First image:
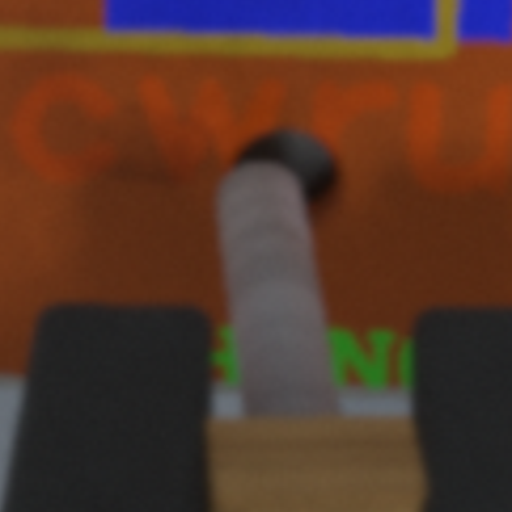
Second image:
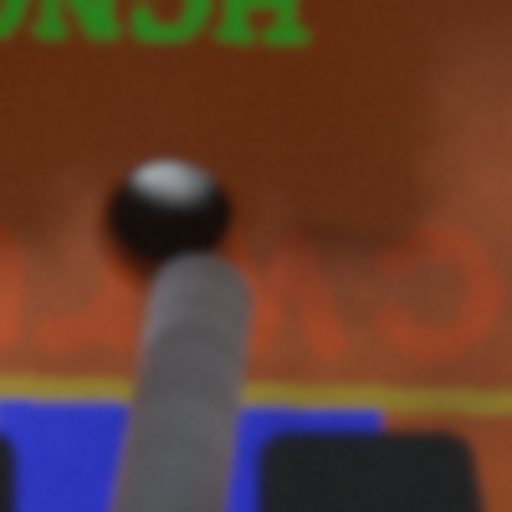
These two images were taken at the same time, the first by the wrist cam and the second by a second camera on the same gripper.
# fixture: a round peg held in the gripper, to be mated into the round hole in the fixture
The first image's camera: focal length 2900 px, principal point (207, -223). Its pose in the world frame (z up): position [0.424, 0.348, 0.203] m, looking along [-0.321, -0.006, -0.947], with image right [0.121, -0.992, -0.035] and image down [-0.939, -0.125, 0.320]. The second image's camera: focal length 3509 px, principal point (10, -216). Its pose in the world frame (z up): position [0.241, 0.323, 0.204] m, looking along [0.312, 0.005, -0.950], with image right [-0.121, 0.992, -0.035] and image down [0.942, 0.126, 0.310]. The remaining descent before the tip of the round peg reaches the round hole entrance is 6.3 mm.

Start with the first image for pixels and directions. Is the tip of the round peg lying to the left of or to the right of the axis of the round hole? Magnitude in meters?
left, 0.0018 m
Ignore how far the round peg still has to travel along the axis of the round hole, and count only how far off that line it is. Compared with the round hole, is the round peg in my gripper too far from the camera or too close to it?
It's too close to the camera.
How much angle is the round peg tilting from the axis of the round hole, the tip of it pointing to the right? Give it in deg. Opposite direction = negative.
-5
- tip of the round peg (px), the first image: (259, 200)
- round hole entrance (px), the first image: (284, 182)
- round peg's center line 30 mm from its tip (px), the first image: (294, 428)
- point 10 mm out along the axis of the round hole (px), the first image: (283, 247)
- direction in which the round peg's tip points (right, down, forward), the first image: [-0.05, -0.32, 0.95]
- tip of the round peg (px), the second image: (202, 302)
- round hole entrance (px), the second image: (171, 228)
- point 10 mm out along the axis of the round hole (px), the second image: (172, 304)
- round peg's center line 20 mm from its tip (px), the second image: (174, 472)
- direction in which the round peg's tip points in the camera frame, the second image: [0.12, -0.31, 0.94]
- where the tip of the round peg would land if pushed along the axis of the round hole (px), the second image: (200, 254)
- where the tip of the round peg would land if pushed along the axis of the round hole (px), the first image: (260, 161)
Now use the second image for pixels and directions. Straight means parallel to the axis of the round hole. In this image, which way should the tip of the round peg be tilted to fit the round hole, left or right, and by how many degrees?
Left, 5 degrees
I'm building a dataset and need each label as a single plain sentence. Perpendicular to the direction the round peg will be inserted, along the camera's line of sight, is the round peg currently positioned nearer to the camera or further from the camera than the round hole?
It is positioned further from the camera.
